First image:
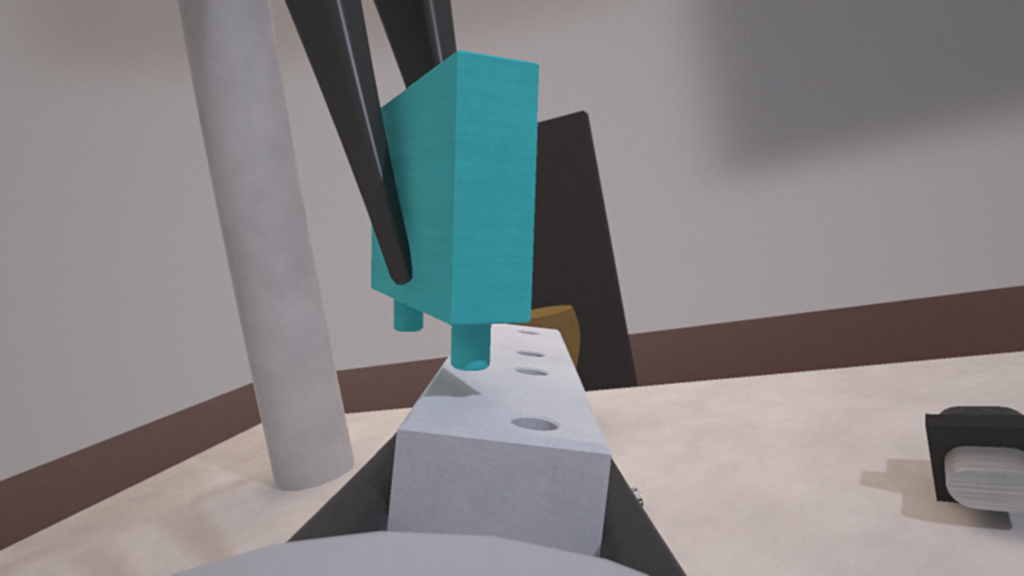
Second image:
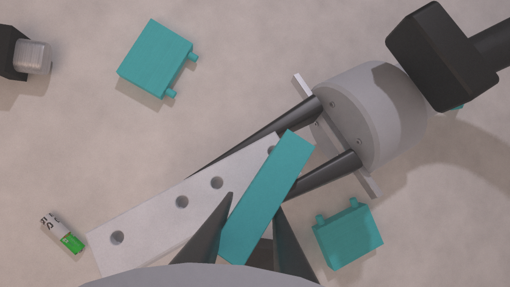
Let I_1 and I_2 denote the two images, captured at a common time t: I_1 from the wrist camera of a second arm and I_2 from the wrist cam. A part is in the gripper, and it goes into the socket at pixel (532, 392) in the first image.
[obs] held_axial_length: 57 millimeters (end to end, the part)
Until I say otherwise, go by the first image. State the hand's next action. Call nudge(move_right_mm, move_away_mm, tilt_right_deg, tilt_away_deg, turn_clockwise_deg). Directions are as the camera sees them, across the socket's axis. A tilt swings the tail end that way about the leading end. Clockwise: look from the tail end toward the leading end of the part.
nudge(22.6, -9.5, 4, 2, 27)
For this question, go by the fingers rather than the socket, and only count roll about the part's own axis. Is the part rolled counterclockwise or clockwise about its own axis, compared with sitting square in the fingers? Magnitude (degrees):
26° clockwise
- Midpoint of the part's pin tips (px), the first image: (434, 345)
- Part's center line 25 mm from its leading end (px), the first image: (437, 236)
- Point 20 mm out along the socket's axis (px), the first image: (543, 299)
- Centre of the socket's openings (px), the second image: (245, 166)
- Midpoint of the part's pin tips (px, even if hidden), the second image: (252, 202)
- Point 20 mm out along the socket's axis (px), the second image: (246, 159)
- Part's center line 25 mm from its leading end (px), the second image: (257, 199)
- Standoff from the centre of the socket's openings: 0.006 m
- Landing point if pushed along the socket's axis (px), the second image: (252, 203)
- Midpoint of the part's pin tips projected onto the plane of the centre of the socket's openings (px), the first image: (432, 371)
